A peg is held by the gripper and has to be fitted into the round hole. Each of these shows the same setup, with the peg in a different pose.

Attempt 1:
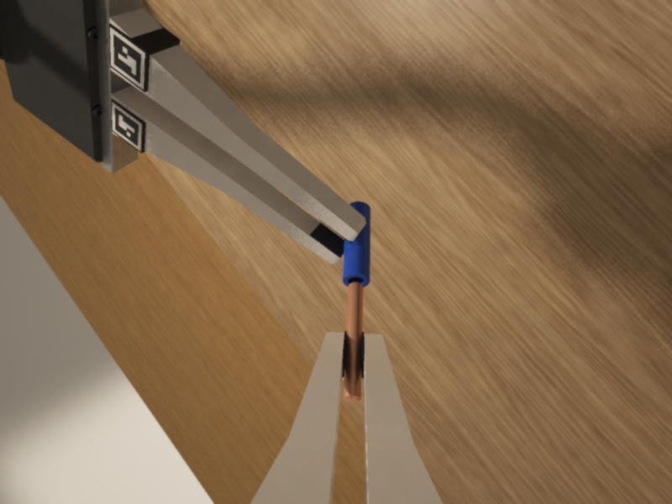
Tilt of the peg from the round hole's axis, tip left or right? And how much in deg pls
0 deg

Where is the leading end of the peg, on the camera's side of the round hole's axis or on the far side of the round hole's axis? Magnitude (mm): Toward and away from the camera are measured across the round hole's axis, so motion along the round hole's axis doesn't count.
1.2 mm to the far side

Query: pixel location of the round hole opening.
[356, 281]

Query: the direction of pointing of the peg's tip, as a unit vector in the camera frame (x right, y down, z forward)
[0.05, -0.80, 0.59]

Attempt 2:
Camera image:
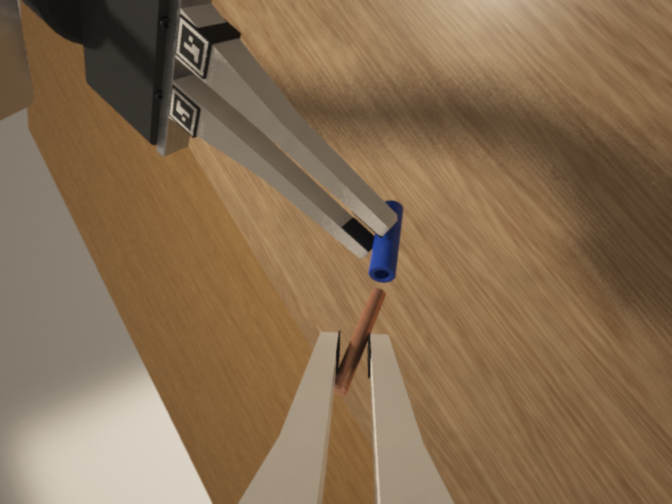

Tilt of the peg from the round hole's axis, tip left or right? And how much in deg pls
11 deg right

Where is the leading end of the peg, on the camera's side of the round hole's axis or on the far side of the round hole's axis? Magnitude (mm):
3.7 mm to the far side

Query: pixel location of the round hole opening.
[381, 275]

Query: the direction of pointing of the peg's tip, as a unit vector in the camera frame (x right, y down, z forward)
[0.37, -0.66, 0.65]

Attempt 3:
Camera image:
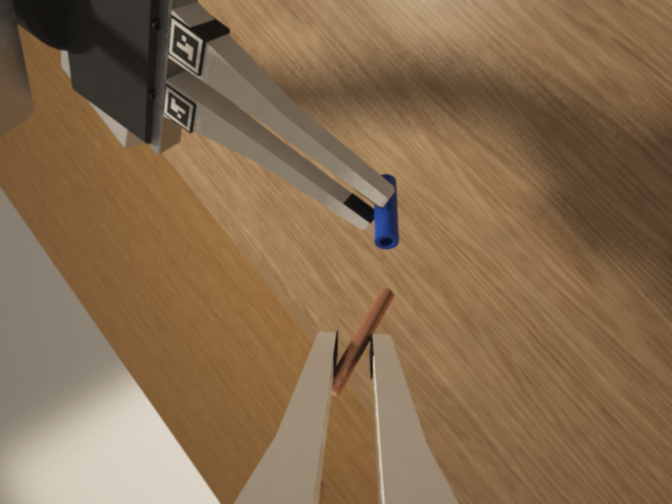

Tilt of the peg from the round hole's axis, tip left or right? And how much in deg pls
26 deg right

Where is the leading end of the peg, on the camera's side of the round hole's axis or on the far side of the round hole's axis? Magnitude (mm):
4.4 mm to the camera's side

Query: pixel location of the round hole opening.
[386, 242]

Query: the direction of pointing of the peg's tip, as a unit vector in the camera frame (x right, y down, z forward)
[0.48, -0.69, 0.54]

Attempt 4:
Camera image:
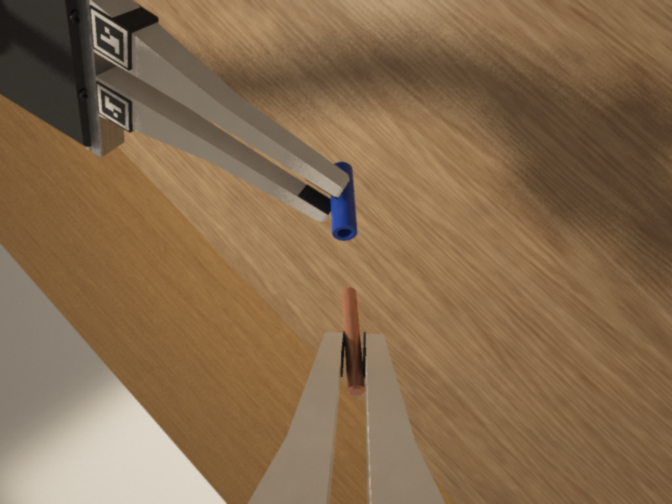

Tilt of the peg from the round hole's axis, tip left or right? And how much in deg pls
1 deg left

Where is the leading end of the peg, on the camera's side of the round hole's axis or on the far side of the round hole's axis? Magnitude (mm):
6.9 mm to the far side

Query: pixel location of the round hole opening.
[344, 233]

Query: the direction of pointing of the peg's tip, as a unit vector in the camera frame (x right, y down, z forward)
[-0.04, -0.66, 0.75]

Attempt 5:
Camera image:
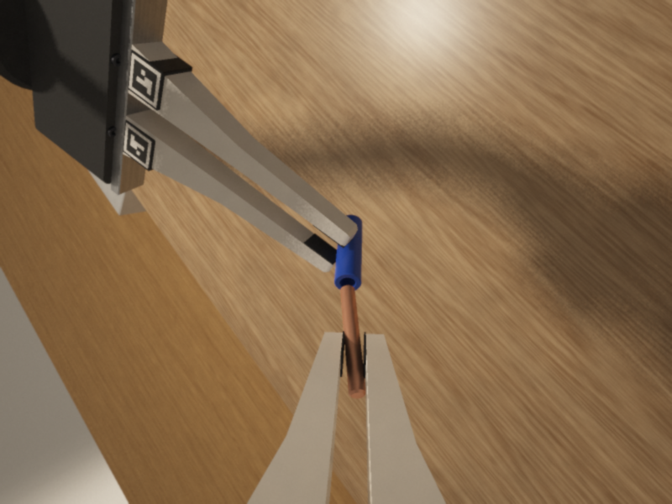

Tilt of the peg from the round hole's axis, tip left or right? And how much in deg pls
7 deg left

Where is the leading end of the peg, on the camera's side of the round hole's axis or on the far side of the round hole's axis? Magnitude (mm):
1.2 mm to the far side

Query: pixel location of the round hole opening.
[347, 283]

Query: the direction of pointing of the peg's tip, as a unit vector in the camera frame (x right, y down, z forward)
[-0.06, -0.71, 0.70]

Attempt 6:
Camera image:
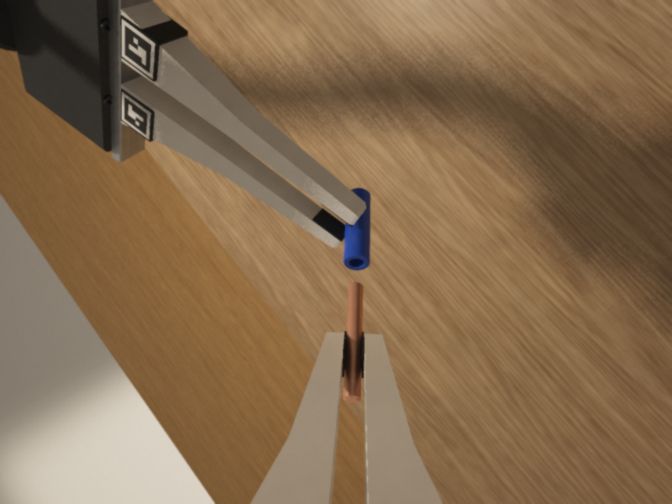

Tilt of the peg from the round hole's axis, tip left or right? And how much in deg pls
0 deg

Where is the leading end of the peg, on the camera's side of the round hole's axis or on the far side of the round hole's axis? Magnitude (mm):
0.0 mm

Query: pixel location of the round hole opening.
[356, 263]

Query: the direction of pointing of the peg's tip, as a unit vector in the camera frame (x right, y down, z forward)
[0.05, -0.80, 0.60]

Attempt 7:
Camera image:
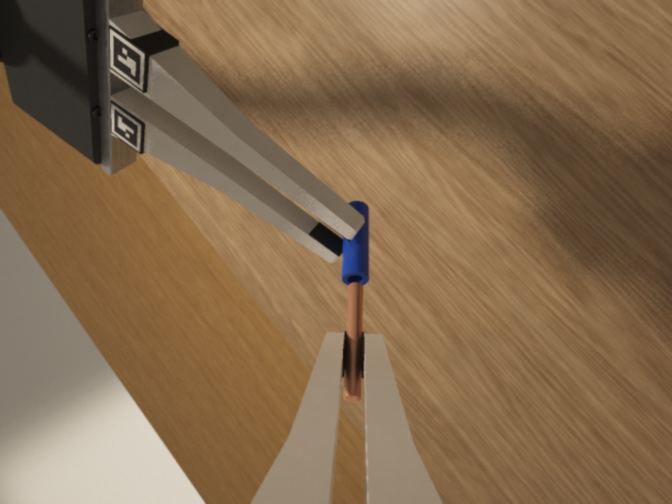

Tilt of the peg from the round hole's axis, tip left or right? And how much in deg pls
1 deg right

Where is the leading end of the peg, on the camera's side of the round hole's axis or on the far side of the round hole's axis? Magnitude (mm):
1.2 mm to the far side

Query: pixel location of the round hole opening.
[355, 279]

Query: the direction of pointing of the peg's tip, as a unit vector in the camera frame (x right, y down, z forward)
[0.05, -0.80, 0.60]
